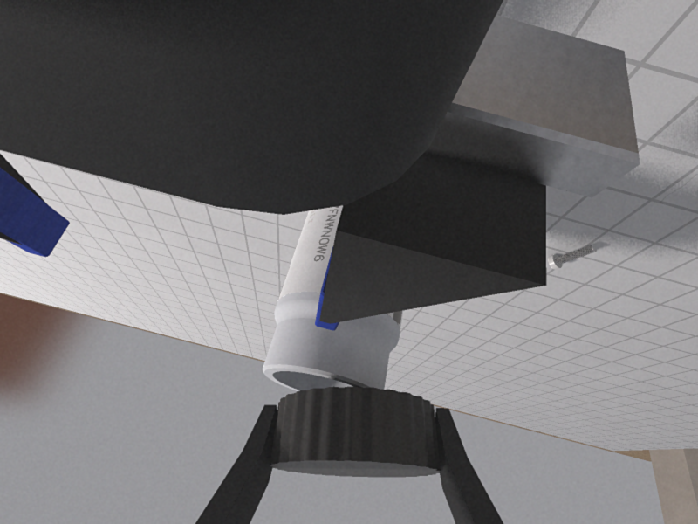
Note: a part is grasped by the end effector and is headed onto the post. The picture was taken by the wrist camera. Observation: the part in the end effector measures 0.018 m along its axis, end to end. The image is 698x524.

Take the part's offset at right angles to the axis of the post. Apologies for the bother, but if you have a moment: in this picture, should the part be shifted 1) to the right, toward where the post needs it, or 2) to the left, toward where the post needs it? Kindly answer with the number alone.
2

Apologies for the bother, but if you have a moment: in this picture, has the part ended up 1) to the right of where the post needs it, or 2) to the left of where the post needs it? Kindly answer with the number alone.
1

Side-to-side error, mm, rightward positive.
14 mm

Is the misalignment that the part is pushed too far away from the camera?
No

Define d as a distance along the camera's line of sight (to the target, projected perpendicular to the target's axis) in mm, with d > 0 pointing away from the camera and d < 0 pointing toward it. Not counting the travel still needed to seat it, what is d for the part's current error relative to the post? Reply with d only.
-15

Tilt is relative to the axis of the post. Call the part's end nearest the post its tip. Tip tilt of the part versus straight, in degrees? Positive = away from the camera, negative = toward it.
+4°

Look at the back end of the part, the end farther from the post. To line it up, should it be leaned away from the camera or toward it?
Away

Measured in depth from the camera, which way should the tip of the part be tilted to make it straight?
Toward the camera

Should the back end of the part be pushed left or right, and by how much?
Left, 10°
